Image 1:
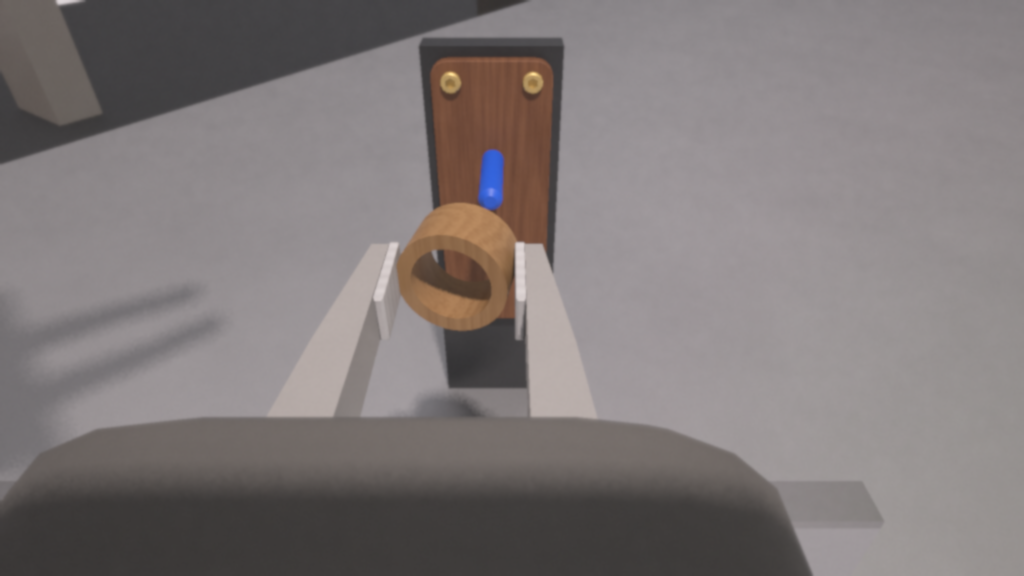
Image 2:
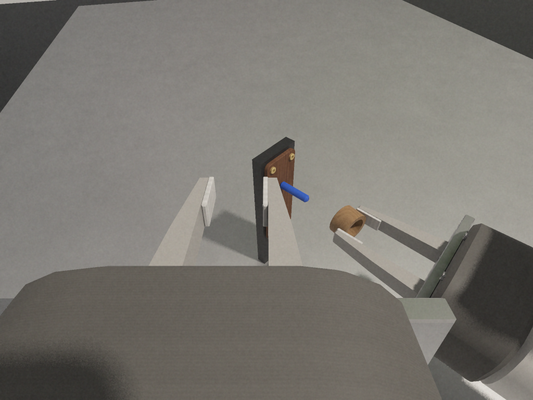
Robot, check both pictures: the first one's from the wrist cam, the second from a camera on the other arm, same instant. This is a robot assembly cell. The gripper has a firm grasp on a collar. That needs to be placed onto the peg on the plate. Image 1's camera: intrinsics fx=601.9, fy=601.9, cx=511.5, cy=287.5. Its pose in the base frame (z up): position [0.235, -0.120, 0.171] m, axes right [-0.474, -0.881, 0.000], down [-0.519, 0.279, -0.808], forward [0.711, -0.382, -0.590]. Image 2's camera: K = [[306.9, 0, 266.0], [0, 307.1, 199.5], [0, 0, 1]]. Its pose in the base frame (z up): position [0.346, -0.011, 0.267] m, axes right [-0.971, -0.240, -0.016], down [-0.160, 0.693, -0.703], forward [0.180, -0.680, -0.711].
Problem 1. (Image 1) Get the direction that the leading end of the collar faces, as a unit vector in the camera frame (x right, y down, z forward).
[0.19, -0.57, 0.80]
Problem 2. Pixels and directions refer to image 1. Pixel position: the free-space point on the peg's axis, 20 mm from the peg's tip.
[487, 243]
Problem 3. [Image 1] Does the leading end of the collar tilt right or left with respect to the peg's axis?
Right
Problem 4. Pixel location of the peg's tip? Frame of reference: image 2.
[308, 199]
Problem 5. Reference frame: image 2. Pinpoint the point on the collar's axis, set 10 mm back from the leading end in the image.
[351, 226]
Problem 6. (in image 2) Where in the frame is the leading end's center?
[340, 217]
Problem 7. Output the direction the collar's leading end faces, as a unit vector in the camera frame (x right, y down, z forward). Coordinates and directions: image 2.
[-0.60, -0.55, 0.58]
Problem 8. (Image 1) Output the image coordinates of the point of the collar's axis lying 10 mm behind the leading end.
[454, 276]
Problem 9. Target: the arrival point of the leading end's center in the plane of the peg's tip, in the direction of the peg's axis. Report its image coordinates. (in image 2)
[305, 197]
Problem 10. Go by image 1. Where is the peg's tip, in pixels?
[490, 201]
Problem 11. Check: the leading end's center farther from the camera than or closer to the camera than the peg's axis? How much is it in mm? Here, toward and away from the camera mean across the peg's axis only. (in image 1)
Closer, 4.7 mm
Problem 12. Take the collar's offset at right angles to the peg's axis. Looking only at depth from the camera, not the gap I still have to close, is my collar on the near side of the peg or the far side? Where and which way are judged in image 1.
It's on the near side.
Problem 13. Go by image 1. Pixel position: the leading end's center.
[467, 250]
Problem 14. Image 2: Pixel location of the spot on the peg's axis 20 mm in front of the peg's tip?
[329, 212]
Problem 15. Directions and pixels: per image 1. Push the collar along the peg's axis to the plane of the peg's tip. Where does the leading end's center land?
[475, 183]
